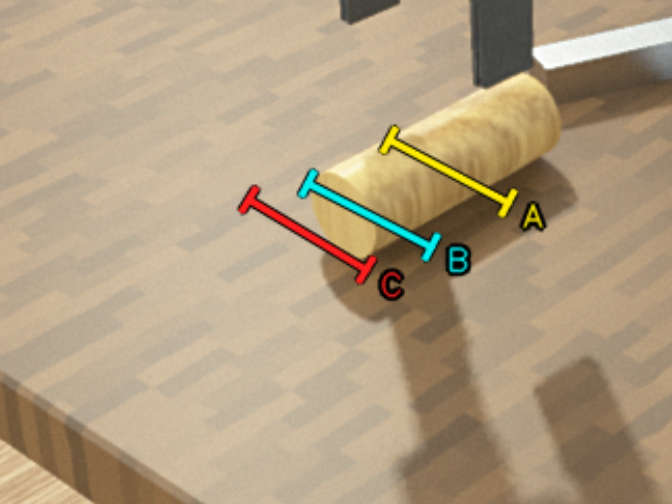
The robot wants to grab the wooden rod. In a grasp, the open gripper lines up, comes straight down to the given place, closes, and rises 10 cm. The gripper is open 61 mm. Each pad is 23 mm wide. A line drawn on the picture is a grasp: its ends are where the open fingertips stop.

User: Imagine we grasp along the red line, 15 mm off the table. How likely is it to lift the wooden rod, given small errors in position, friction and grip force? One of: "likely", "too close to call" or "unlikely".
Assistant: unlikely
